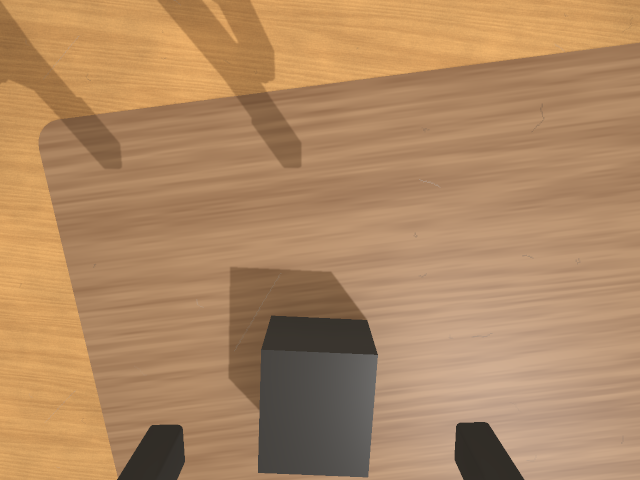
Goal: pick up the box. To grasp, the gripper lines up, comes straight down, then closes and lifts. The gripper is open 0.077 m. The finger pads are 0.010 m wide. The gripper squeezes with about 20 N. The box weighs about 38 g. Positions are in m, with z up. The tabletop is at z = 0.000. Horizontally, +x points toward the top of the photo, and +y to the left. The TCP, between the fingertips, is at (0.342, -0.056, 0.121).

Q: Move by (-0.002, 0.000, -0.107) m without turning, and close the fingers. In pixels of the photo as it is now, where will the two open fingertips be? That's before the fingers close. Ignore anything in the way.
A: (245, 316) and (391, 315)

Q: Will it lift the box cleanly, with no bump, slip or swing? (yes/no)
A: no

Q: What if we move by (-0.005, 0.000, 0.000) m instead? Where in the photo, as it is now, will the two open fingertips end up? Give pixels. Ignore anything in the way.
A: (185, 458) and (453, 456)

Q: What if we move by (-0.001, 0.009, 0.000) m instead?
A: (151, 446) and (421, 443)
